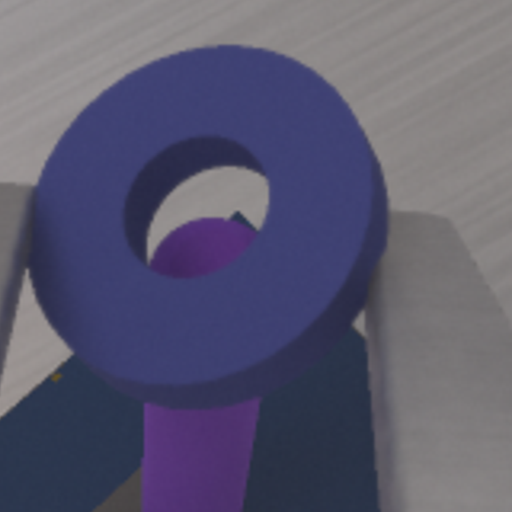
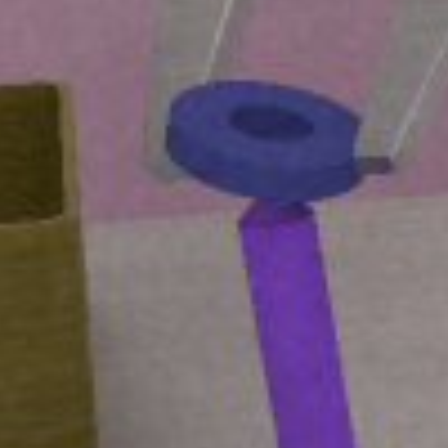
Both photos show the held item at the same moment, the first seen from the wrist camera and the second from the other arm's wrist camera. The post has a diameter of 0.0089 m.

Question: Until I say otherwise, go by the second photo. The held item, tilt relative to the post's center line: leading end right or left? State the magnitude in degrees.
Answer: left, 18°
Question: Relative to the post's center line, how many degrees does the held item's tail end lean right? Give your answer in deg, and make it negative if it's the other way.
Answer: +18
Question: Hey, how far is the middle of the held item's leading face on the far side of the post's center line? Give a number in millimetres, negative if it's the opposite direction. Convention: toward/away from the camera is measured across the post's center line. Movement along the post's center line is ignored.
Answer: 0
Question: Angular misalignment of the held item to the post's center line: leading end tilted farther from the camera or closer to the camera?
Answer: farther
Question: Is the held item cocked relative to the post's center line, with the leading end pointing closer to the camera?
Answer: no
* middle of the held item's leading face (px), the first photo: (217, 235)
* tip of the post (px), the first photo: (214, 270)
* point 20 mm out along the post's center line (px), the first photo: (226, 135)
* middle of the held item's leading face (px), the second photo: (264, 157)
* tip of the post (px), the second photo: (273, 203)
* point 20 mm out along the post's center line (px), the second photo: (243, 34)
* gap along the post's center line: 5 mm
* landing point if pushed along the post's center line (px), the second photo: (273, 203)
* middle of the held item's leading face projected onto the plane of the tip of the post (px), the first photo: (214, 268)
